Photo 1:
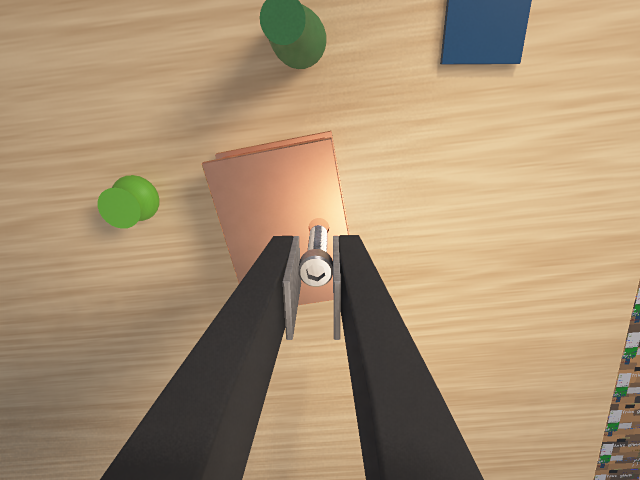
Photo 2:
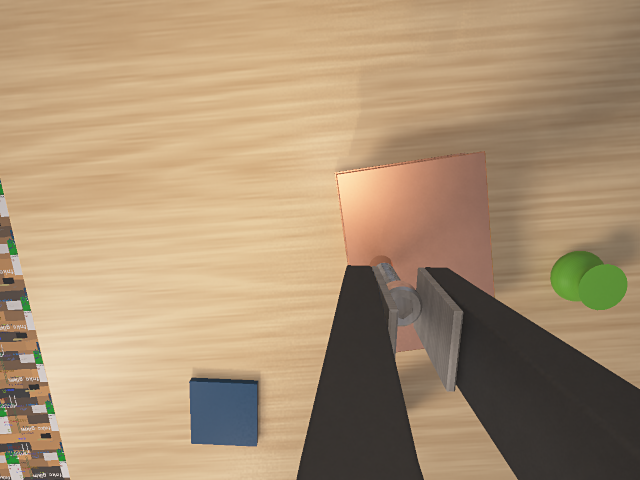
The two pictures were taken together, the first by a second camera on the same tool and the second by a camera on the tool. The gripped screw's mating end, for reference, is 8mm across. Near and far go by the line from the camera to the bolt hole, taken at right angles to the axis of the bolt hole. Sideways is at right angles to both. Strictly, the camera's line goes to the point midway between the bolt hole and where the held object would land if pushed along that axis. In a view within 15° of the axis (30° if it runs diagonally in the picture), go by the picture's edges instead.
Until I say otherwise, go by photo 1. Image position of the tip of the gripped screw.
(318, 233)
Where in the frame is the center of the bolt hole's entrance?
(318, 227)
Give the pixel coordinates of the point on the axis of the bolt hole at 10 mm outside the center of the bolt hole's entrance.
(318, 236)
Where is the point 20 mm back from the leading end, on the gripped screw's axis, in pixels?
(317, 252)
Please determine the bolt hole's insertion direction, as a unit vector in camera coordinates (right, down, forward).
[0.03, -0.39, 0.92]
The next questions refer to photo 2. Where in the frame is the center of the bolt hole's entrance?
(381, 266)
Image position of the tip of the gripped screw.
(383, 272)
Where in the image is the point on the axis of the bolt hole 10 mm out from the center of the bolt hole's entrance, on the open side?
(384, 273)
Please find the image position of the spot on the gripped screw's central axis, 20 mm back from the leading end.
(392, 288)
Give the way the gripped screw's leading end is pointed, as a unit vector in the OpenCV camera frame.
[0.02, -0.20, 0.98]
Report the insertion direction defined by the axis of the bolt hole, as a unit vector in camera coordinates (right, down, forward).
[0.02, -0.20, 0.98]
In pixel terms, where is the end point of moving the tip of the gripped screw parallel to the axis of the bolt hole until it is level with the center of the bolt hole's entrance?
(380, 267)
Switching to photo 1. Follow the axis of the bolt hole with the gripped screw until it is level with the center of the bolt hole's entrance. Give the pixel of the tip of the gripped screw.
(319, 227)
